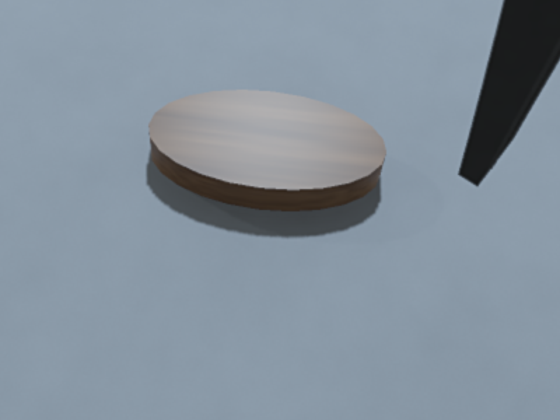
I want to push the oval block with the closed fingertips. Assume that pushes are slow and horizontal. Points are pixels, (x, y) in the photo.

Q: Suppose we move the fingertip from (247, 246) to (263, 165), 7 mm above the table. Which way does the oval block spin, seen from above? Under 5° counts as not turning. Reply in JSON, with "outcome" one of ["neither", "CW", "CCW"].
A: {"outcome": "neither"}
